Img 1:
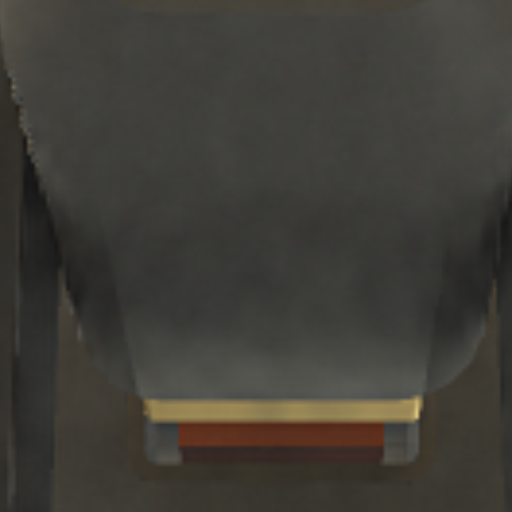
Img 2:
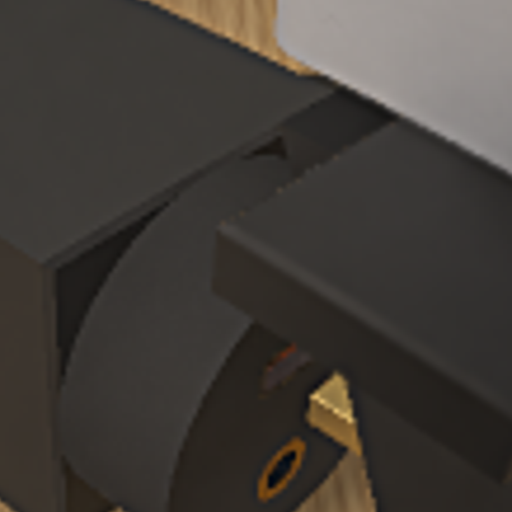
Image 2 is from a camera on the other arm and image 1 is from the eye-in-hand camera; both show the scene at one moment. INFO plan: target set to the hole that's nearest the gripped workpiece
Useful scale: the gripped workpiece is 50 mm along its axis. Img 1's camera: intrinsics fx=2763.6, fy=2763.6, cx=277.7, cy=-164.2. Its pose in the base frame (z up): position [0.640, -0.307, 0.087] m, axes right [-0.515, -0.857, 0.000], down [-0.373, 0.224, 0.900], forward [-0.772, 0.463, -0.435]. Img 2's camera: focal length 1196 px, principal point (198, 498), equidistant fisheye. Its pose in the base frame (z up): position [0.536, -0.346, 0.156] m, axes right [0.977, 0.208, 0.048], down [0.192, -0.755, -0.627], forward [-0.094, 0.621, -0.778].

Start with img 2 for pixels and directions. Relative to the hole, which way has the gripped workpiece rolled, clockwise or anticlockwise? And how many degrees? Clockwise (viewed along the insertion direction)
0°

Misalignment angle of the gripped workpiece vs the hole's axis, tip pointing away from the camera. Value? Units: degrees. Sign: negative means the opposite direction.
0

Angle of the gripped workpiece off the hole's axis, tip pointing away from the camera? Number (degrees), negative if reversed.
0
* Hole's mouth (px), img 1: (281, 408)
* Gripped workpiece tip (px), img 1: (282, 372)
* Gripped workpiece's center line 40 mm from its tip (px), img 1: (274, 45)
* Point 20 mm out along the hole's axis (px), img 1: (280, 283)
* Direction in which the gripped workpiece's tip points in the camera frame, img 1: [0.01, 0.43, 0.90]
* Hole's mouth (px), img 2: (299, 354)
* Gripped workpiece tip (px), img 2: (339, 381)
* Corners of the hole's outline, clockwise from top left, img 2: (267, 364), (334, 314), (328, 344), (263, 395)
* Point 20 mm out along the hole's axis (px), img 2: (431, 442)
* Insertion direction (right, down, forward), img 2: [-0.73, -0.55, 0.40]
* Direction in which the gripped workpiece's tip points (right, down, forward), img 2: [-0.74, -0.55, 0.40]
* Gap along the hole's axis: 6.4 mm
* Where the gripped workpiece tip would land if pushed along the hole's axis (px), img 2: (298, 354)
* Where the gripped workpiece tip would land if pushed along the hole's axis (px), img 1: (282, 408)
